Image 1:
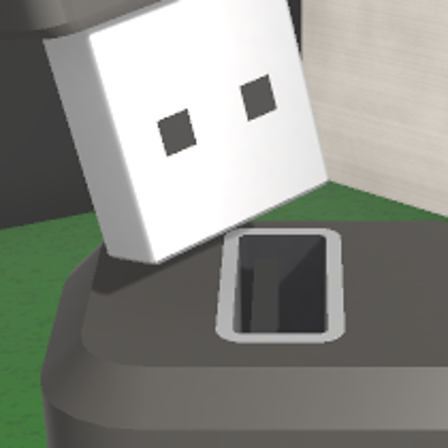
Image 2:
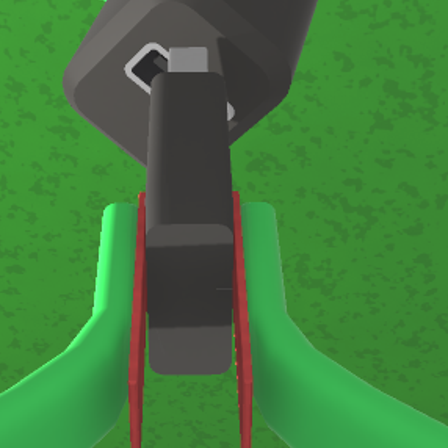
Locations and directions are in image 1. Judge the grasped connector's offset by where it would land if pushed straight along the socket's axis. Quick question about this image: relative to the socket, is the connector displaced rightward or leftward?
It's displaced leftward.
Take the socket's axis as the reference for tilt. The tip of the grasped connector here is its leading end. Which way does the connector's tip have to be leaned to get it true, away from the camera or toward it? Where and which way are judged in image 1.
Away
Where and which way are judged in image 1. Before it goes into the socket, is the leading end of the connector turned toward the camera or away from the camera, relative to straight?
toward
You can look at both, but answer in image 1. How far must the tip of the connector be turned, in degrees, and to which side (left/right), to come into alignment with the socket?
13 degrees, left
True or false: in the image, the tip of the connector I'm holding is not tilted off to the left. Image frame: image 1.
True
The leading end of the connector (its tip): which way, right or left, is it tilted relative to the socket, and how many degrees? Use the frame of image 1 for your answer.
Right, 13°
